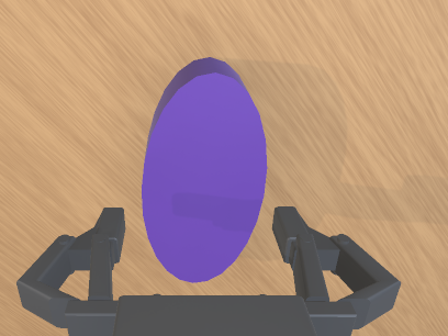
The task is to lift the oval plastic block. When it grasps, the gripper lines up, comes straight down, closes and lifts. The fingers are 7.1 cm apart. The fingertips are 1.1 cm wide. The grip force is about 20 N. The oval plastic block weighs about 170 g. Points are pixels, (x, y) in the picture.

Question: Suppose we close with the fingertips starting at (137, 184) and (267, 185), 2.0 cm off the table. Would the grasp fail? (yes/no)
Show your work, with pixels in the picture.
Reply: Way in: clear.
The fingers overlap it by 0.8 cm from their tips.
Width at the pads: 6.3 cm
Once gripped, the pads press on it head-on.
Weight: about 170 g
Center of mass: (200, 177), 0.1 cm horizontally from the middle of where it's gripped
The pads can hold that.
Answer: no
